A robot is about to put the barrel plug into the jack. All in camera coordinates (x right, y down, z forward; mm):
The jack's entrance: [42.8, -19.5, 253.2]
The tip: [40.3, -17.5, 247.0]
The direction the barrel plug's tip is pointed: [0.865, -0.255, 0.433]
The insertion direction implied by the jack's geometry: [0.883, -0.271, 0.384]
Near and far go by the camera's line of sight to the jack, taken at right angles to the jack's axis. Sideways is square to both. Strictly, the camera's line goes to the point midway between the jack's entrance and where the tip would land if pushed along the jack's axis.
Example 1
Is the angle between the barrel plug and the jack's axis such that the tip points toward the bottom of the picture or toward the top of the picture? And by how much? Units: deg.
1° down
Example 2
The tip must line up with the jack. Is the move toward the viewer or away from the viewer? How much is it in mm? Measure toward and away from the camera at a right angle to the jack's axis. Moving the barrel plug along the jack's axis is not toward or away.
4.6 mm away
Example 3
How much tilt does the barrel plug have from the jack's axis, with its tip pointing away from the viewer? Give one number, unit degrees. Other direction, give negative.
+3
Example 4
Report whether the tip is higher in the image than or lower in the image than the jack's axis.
Lower
